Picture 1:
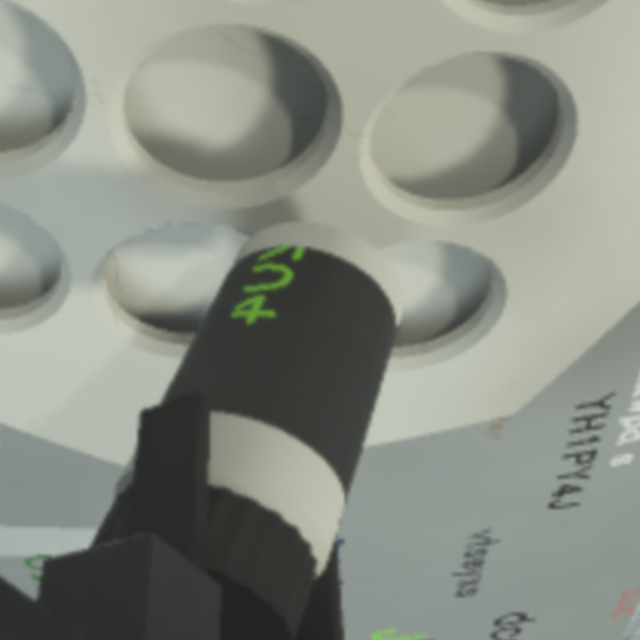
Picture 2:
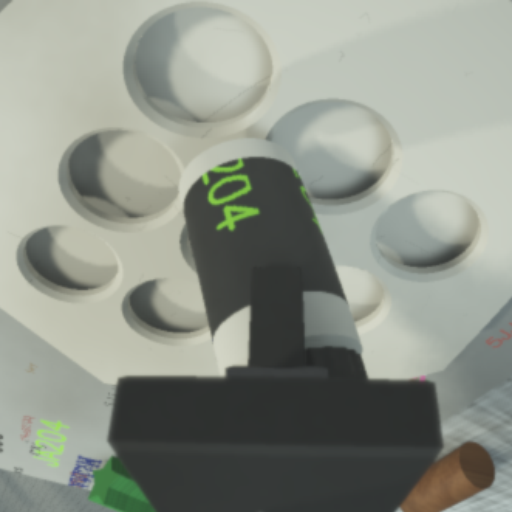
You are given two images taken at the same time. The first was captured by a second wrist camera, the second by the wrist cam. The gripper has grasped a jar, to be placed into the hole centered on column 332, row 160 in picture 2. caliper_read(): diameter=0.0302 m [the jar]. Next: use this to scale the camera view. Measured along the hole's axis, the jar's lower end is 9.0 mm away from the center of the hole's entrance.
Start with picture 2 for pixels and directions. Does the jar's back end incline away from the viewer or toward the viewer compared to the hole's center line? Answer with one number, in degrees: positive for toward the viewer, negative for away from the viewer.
-14
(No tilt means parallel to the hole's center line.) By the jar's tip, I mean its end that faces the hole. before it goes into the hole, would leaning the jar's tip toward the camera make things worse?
yes
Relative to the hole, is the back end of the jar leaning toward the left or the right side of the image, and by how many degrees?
Toward the right side, 14 degrees
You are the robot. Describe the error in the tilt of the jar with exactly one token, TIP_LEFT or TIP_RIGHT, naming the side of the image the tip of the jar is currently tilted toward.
TIP_LEFT
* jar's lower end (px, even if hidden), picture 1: x=319, y=283
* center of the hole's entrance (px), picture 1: x=193, y=295
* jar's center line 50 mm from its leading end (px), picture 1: x=228, y=507
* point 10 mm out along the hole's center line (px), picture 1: x=192, y=335
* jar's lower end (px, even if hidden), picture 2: x=236, y=176
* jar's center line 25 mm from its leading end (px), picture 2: x=260, y=253
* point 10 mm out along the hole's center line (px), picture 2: x=336, y=181
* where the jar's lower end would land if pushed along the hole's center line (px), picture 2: x=237, y=158
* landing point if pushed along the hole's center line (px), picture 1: x=315, y=247
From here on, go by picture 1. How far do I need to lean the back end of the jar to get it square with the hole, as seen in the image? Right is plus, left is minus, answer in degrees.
19°
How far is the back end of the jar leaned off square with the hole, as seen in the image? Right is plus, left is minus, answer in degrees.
-19°
